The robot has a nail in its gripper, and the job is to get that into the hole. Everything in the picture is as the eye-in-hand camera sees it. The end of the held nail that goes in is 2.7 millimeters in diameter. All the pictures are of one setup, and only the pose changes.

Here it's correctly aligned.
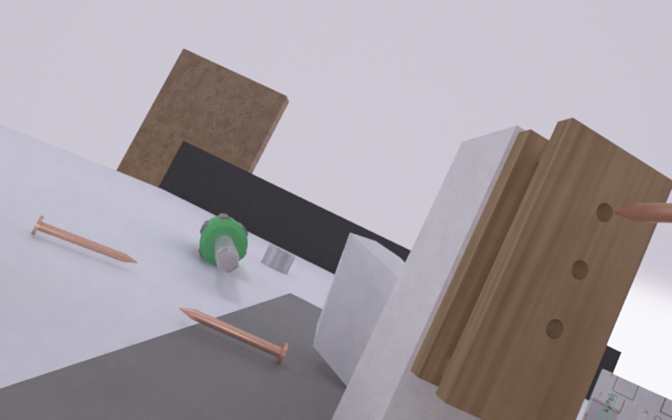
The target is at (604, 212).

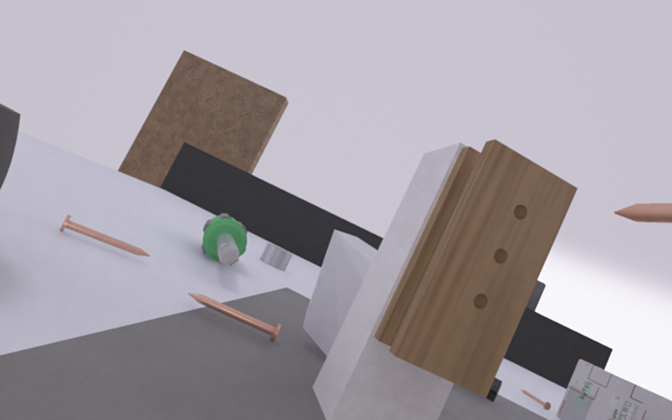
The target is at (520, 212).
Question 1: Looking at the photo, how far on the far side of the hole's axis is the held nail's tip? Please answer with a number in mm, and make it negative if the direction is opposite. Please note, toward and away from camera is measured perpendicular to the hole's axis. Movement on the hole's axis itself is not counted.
0

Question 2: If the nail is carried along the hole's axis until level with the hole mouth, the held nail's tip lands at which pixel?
(520, 211)

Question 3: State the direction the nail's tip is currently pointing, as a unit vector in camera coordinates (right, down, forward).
[-0.21, 0.00, 0.98]

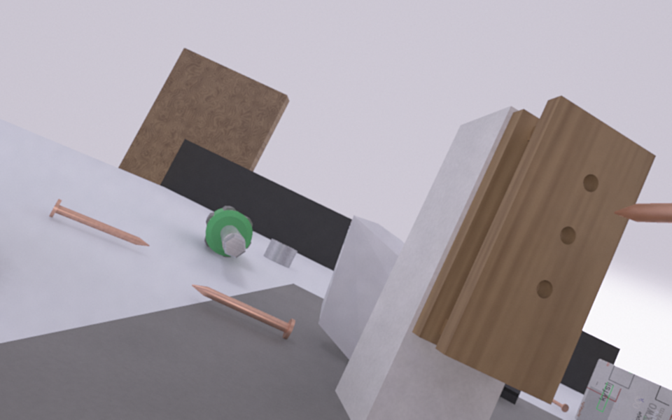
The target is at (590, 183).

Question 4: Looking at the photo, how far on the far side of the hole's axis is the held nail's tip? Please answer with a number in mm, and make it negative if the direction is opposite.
-3

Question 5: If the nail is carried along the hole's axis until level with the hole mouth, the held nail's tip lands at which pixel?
(577, 212)

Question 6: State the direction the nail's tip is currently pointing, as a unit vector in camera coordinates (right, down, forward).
[-0.21, 0.00, 0.98]

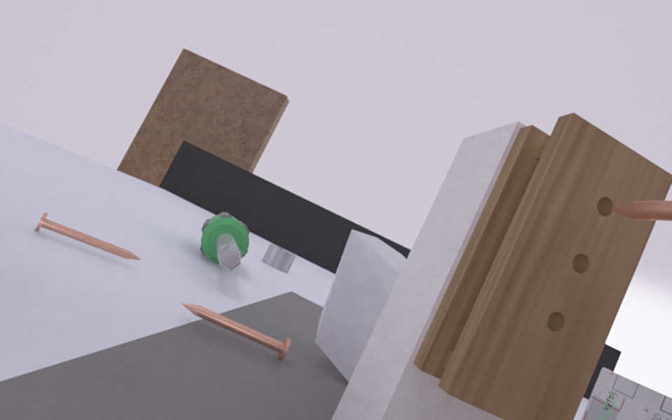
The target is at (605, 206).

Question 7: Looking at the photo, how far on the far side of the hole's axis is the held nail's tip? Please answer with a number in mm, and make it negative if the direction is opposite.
-1

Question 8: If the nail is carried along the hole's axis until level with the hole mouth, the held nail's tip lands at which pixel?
(599, 210)

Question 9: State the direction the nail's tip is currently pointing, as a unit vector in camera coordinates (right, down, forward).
[-0.21, -0.01, 0.98]

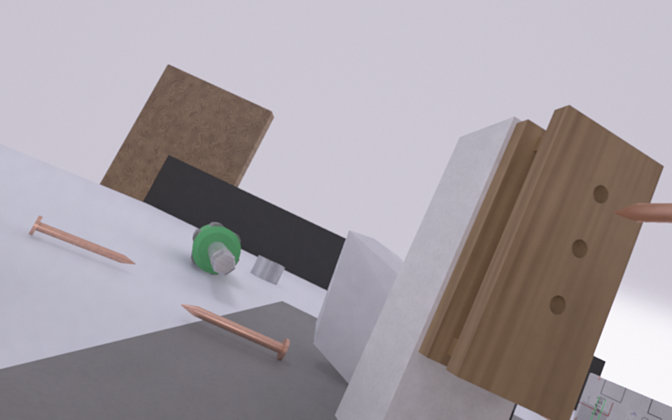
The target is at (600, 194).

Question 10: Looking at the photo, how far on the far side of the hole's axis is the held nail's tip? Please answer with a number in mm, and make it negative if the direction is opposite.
-3

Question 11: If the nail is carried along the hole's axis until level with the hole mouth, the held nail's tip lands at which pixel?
(587, 213)

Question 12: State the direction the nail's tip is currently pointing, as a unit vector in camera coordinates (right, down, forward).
[-0.21, 0.00, 0.98]

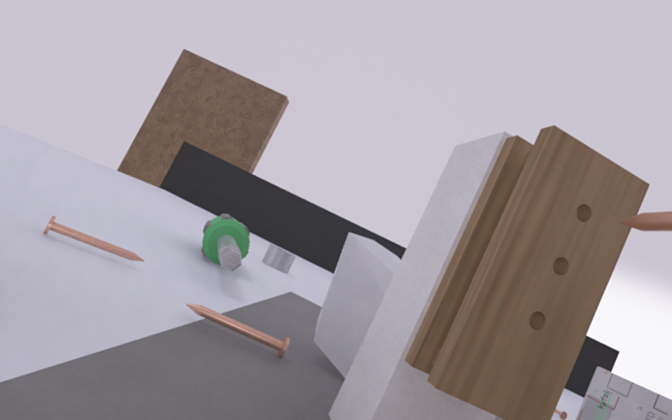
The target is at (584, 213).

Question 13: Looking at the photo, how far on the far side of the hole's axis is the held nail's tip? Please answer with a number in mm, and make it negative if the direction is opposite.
0

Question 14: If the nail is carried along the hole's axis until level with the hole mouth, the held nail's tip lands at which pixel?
(583, 221)

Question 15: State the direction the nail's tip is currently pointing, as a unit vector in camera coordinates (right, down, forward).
[-0.20, 0.05, 0.98]

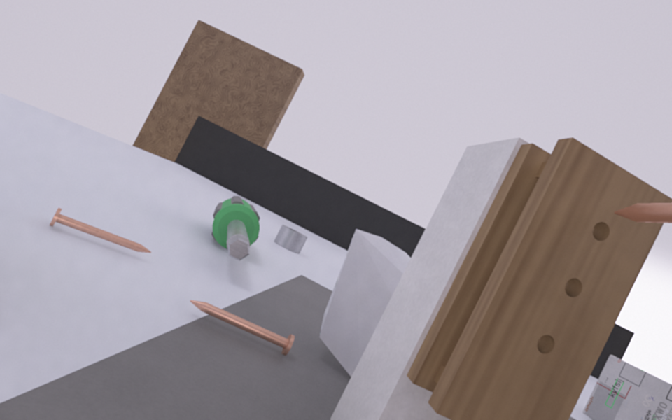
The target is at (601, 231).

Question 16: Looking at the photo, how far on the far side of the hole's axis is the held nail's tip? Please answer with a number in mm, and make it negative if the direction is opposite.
0

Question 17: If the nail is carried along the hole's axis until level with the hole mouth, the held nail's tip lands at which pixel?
(602, 211)

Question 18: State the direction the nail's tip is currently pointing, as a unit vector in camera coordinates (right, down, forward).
[-0.21, 0.00, 0.98]

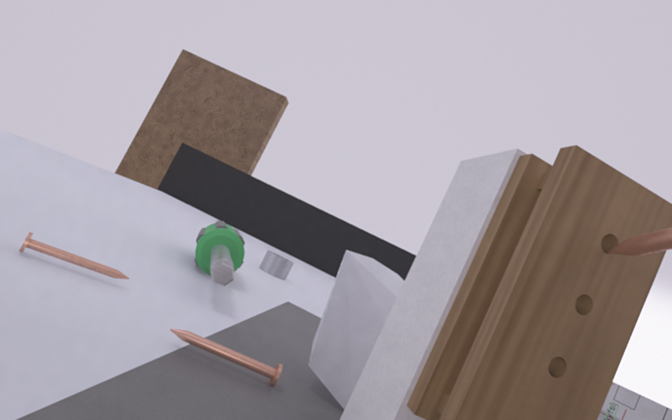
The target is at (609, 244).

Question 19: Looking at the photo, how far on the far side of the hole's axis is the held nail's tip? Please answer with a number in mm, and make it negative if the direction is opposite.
0

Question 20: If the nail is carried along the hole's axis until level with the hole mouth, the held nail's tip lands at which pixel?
(607, 251)

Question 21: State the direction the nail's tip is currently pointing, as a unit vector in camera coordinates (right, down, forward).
[-0.31, 0.27, 0.91]
